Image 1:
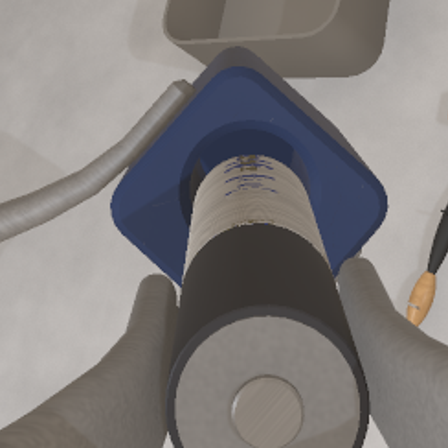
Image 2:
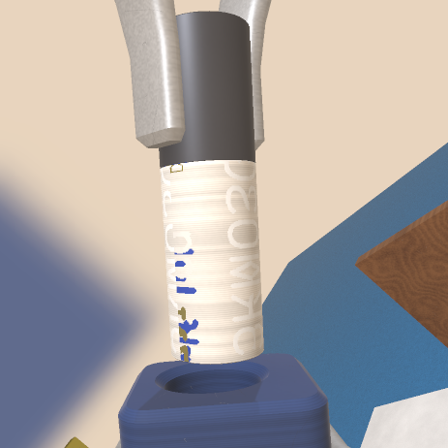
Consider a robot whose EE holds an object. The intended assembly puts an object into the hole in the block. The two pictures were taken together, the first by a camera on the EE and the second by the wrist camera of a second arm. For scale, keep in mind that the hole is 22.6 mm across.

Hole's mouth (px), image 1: (250, 191)
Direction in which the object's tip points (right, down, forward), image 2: [0.06, 0.99, 0.09]
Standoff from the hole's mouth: 5.7 mm
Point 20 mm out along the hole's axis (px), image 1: (252, 218)

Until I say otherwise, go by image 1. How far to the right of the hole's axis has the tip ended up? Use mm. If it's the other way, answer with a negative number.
0.1

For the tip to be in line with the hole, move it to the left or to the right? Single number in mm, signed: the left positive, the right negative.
0.1
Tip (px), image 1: (251, 212)
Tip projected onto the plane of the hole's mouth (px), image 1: (250, 205)
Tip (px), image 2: (217, 351)
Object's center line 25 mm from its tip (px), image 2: (211, 241)

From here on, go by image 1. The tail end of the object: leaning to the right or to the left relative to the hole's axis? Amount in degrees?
0°
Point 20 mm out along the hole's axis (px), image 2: (204, 289)
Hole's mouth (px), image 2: (211, 374)
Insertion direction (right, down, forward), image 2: [0.09, 0.99, 0.06]
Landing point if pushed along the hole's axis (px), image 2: (219, 376)

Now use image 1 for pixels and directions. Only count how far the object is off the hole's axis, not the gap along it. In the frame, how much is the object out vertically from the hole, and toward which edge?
2.5 mm, toward the bottom edge

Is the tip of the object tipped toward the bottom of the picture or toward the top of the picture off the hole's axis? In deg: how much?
3° up

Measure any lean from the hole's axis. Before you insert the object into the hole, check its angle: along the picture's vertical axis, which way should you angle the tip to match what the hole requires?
Down
